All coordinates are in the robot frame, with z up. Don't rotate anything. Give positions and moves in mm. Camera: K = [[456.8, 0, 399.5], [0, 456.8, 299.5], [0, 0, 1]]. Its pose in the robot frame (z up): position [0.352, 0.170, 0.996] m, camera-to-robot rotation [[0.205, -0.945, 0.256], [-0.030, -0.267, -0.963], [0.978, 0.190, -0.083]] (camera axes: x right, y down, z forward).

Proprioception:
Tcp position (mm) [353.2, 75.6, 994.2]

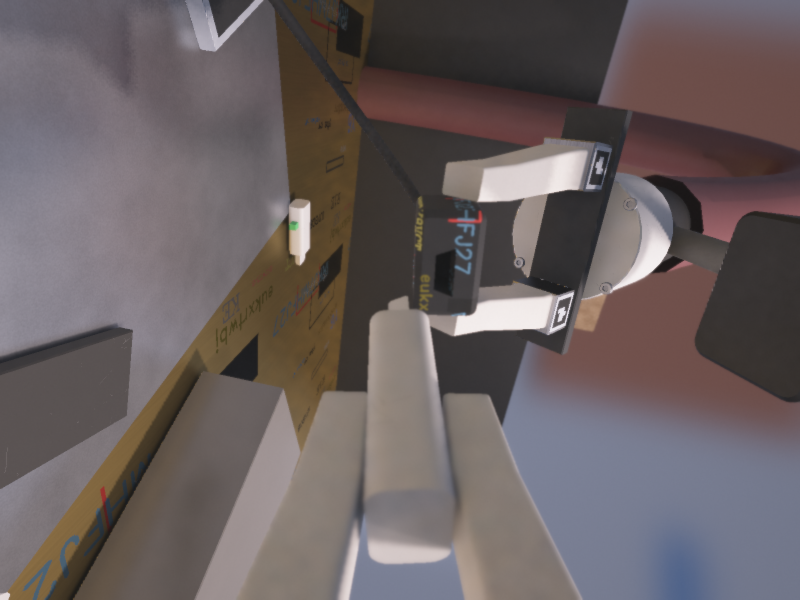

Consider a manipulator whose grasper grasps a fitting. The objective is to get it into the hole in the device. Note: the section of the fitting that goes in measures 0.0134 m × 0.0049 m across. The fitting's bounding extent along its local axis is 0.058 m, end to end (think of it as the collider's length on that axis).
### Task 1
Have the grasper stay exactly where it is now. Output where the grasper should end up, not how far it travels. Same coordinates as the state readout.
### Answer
[353.2, 75.6, 994.2]

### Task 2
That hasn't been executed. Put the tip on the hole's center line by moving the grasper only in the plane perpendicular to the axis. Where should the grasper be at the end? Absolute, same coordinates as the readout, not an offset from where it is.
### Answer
[361.8, 80.8, 1005.1]
